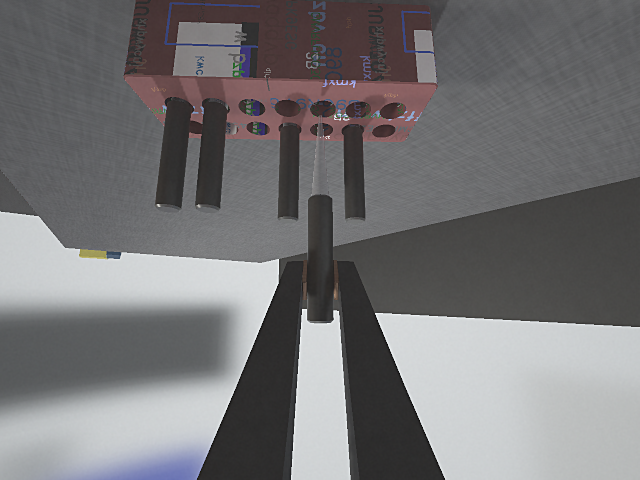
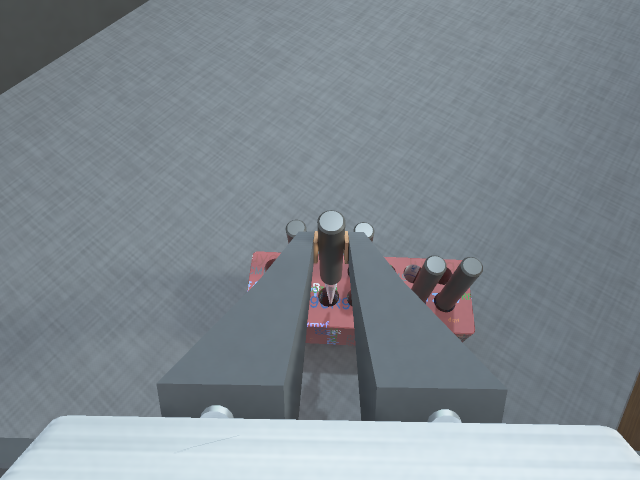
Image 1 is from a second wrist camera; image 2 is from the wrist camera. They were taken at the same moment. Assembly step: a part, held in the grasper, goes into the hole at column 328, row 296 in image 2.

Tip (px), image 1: (320, 116)
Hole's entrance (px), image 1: (323, 109)
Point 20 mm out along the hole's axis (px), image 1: (323, 144)
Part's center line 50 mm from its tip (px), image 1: (320, 212)
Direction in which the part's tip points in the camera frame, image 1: [0.00, -0.98, 0.20]
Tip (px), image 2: (330, 302)
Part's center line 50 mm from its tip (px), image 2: (331, 270)
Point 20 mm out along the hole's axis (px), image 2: (328, 285)
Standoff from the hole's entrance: 8.9 mm
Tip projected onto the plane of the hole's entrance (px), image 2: (330, 307)
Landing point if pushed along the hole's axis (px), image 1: (320, 100)

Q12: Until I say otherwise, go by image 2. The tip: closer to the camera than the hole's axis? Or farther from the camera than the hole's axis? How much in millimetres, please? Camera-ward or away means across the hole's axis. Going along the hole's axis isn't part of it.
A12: Closer, 7.0 mm

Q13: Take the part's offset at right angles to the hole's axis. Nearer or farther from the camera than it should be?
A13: nearer

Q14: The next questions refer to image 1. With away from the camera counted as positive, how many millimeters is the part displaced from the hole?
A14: -7.0 mm
